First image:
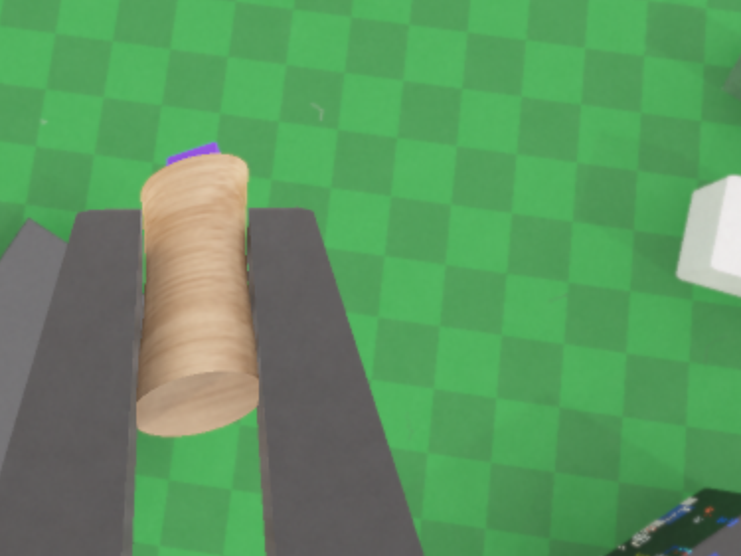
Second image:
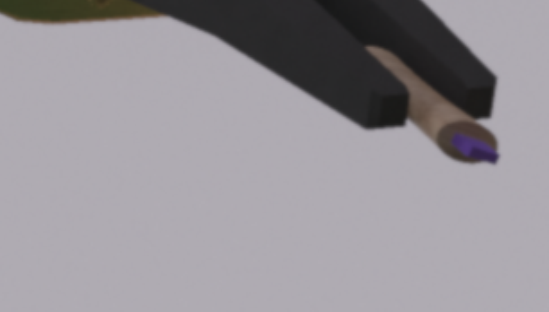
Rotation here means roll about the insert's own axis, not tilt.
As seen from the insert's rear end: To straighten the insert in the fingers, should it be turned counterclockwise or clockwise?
clockwise
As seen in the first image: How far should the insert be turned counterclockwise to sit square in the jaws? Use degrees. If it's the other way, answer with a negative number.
-21.1
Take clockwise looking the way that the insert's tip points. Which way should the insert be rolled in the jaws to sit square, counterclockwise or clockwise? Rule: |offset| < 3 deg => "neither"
clockwise
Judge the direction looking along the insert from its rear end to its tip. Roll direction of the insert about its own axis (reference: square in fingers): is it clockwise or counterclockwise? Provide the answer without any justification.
counterclockwise
